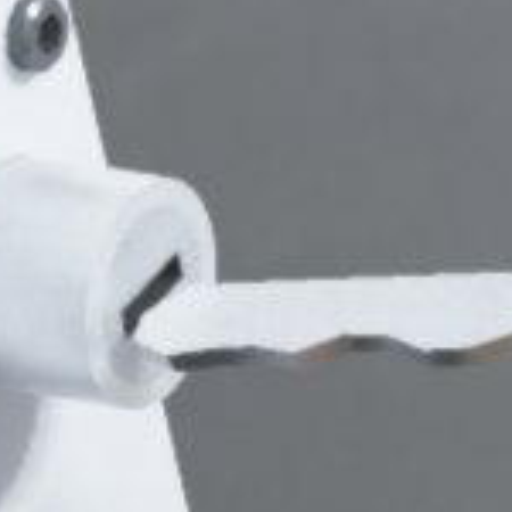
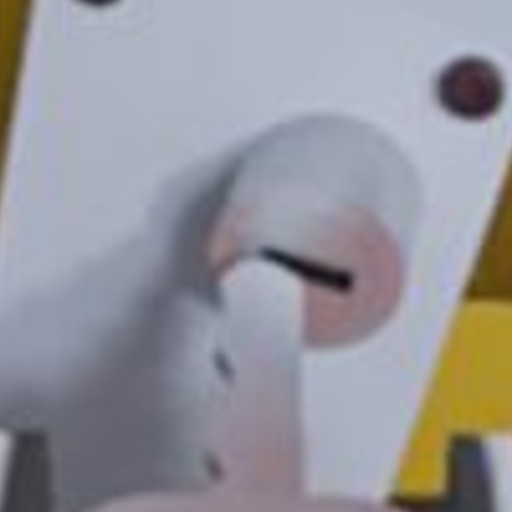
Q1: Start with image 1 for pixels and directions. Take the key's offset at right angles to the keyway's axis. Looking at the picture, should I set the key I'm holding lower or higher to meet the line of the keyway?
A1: higher
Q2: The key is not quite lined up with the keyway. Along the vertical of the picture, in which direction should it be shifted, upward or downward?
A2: Upward
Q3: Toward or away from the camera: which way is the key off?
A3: Toward the camera
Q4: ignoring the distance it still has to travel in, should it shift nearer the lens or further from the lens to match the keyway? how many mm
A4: further from the lens, 3.1 mm
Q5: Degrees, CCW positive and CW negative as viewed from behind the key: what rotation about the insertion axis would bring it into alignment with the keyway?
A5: -13°
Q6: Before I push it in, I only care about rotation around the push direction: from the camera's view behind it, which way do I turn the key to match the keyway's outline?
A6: Clockwise
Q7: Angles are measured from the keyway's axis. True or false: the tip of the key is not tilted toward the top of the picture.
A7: True
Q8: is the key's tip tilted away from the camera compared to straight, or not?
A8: no
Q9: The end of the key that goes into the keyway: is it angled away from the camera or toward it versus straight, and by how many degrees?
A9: Toward the camera, 4°
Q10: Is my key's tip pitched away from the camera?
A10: No.
